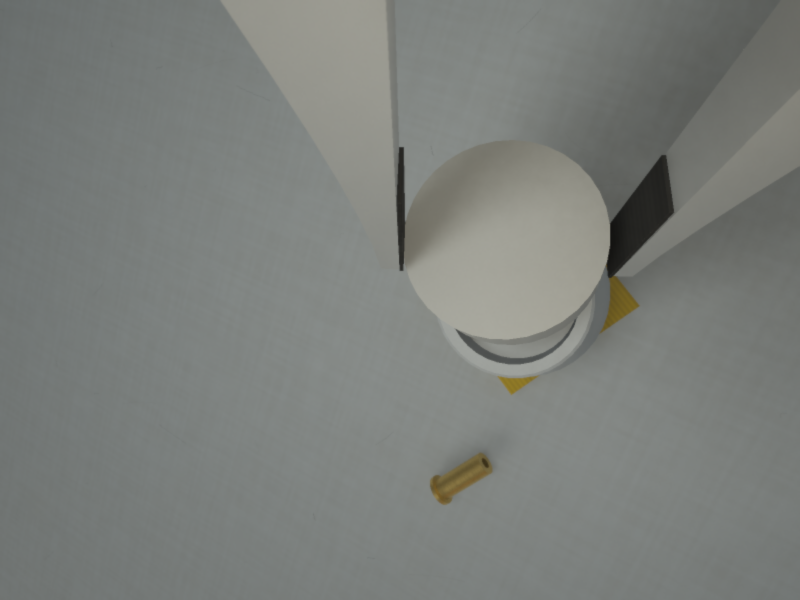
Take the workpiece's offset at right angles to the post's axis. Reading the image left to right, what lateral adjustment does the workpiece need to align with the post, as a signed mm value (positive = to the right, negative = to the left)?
+1 mm
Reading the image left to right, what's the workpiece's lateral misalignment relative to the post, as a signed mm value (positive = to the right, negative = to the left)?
-1 mm
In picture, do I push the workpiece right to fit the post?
Yes
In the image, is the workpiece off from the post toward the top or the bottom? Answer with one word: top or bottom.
top
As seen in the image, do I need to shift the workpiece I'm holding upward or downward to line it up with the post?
downward
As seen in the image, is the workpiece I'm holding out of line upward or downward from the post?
upward
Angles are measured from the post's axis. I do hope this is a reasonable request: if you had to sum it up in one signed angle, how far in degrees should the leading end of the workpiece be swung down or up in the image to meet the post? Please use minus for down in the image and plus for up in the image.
+13°
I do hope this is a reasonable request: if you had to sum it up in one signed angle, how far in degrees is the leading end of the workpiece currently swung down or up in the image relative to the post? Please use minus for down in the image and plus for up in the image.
-13°
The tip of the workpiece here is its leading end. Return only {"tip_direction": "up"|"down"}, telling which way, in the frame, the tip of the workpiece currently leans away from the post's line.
{"tip_direction": "down"}
